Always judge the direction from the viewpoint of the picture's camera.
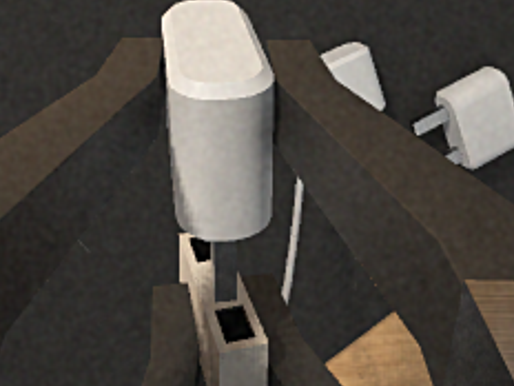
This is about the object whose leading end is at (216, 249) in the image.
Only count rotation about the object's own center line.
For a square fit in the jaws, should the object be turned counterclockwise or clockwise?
Clockwise
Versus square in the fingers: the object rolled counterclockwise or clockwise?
Counterclockwise
